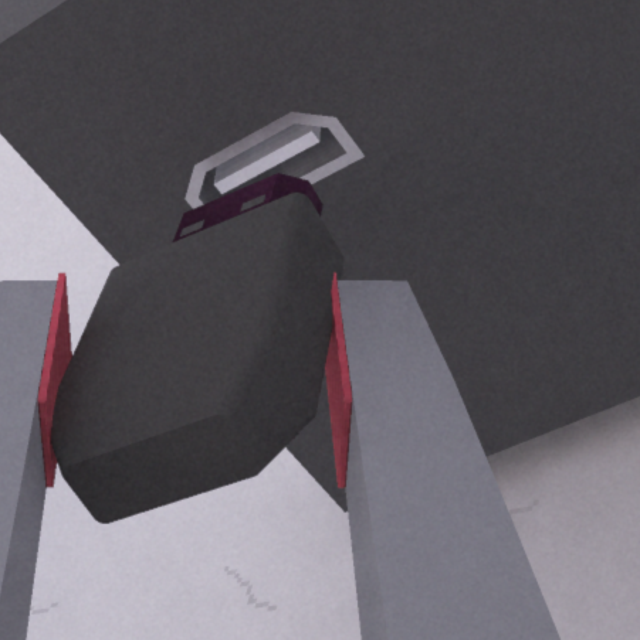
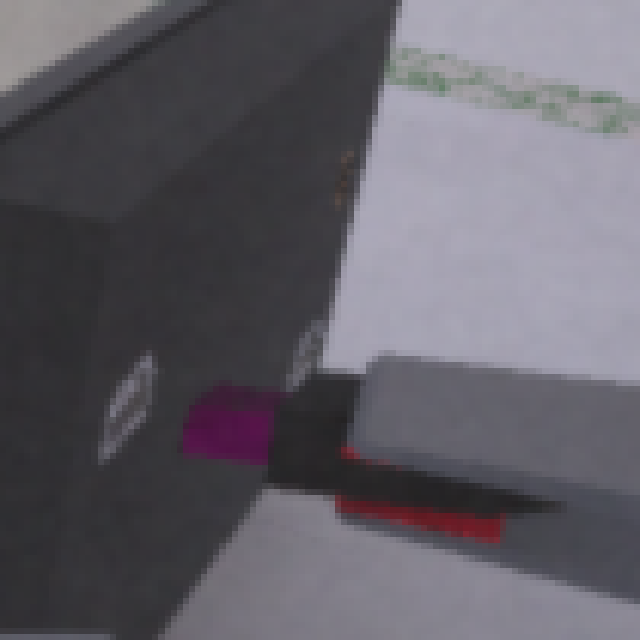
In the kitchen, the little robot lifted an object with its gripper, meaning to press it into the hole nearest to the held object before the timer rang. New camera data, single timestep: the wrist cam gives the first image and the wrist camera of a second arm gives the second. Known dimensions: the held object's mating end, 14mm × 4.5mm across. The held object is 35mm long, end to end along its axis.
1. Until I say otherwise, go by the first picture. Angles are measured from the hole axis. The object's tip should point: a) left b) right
a

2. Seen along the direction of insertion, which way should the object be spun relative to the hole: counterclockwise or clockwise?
It should be spun counterclockwise.

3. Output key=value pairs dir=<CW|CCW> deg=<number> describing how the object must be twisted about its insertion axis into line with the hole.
dir=CCW deg=5

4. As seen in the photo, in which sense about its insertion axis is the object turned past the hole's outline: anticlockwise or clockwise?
clockwise

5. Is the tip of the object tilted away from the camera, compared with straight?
Yes

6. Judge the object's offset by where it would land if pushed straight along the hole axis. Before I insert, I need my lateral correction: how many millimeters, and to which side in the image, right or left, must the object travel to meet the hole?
2 mm, right

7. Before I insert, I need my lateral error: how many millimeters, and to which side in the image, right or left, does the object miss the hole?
2 mm, left
